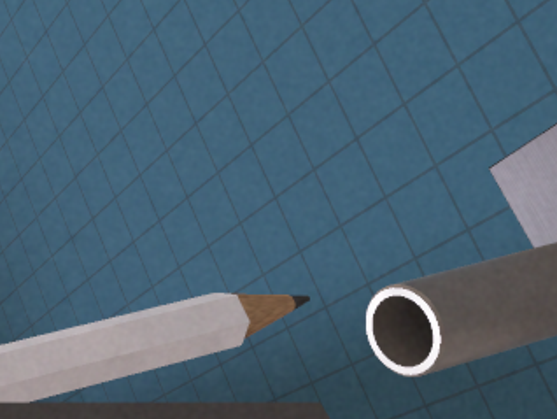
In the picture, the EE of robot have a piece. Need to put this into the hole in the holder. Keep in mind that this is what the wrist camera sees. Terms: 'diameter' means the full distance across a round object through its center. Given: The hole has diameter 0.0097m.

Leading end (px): (307, 298)
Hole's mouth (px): (401, 331)
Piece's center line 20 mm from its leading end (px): (190, 328)
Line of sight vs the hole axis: 44°
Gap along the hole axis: 5.4 mm
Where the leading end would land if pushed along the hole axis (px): (337, 290)
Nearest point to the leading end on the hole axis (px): (370, 340)

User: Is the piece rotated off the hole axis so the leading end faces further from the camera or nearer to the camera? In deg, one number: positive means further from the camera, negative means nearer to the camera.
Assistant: 0

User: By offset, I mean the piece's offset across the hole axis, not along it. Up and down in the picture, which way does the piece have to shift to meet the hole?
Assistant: Down

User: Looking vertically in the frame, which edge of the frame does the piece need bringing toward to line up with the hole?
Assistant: The bottom edge

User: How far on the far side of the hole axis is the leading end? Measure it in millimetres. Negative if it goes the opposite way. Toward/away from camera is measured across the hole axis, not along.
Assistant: 8.5

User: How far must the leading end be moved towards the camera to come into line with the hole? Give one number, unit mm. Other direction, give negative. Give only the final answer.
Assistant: 8.5
